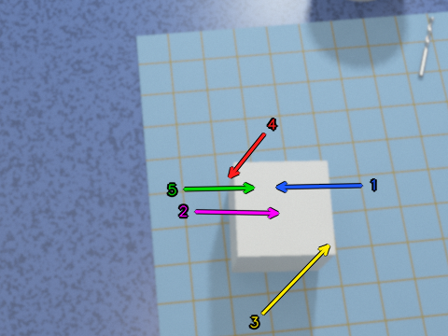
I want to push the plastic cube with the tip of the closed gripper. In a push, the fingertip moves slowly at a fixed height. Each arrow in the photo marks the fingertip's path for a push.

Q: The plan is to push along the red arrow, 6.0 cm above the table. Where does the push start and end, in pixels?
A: From [263, 134] to [230, 176]

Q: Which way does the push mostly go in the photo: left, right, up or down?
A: down

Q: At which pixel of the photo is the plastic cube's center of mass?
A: [277, 218]

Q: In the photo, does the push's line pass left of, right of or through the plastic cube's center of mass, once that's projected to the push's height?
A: Left of it

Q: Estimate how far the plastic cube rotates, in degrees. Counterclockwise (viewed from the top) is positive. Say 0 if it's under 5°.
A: 26
